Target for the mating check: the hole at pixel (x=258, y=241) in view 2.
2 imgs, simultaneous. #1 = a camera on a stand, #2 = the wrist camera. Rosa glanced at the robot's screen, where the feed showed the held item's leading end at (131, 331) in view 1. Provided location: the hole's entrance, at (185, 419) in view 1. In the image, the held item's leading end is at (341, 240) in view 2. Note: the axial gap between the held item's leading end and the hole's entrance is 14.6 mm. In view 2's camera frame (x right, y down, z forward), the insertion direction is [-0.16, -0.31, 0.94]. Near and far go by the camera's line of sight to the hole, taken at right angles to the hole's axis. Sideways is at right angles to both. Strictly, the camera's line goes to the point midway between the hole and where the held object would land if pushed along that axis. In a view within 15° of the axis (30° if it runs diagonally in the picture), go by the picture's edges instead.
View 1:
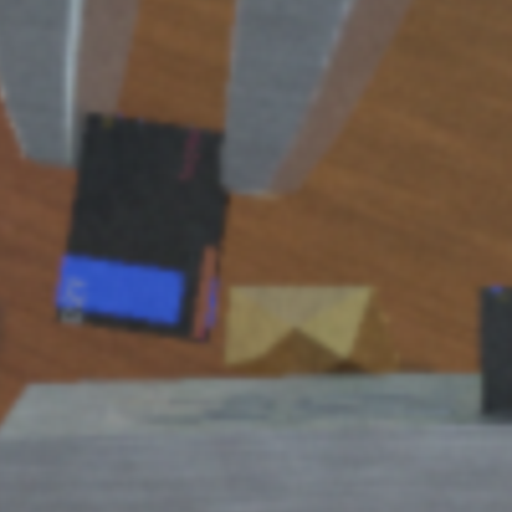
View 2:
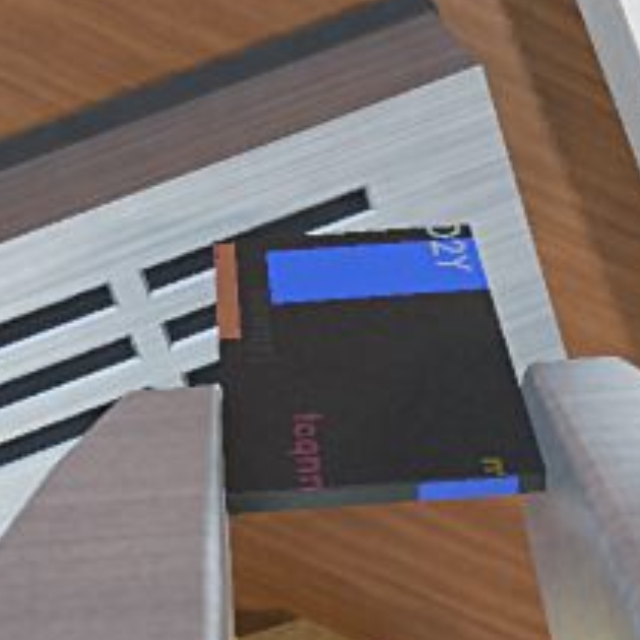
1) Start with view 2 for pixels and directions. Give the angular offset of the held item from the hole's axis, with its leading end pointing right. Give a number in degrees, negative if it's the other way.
9
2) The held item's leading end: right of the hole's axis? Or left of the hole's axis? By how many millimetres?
right, 7.6 mm
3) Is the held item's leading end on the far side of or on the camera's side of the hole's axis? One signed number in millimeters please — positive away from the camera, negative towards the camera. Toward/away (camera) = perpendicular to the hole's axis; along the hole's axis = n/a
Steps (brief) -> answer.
View 2: leading end at (341, 240), hole at (258, 241)
View 1: leading end at (131, 331), hole at (185, 419)
Let g be the gap along the axis, d the offset away from view 2's camera, and s the offset to the right in view 2
s ≈ 7.6 mm
In view 2 it looks 2.6 mm out along the axis: 0.48 g + 0.88 d - 0.05 s = 2.6
In view 1 it looks 13.4 mm out along the axis: 0.98 g + 0.2 d + 0.01 s = 13.4
Solving: g = 14.5 mm, d = -4.5 mm
=> -4.5
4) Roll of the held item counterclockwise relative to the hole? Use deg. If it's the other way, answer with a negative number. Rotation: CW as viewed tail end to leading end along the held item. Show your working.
Across its leading end, its midline runs from (214, 249) to (468, 231)
Matched to the hole, that would run from (220, 274) to (465, 205)
So it's rolled about 14° clockwise
=> -14
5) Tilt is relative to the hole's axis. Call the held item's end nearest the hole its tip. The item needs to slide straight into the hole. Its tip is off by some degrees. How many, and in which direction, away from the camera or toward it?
6 degrees, toward the camera.
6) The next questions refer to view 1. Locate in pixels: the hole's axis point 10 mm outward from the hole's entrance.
(183, 354)
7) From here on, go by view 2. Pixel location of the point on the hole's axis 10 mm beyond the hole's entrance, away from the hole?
(275, 287)
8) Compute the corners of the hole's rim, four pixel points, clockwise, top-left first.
(143, 272), (365, 189), (372, 211), (151, 294)
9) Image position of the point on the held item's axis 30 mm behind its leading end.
(383, 475)
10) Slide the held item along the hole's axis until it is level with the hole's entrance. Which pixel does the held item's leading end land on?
(310, 176)
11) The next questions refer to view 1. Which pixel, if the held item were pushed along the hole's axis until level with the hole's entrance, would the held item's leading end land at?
(133, 427)
